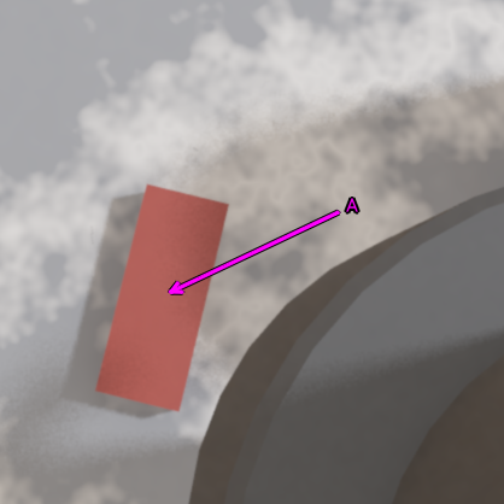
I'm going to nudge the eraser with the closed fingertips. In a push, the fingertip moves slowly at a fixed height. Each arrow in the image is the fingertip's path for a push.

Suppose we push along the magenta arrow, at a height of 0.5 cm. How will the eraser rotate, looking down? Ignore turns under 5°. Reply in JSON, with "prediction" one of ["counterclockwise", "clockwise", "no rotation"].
{"prediction": "counterclockwise"}
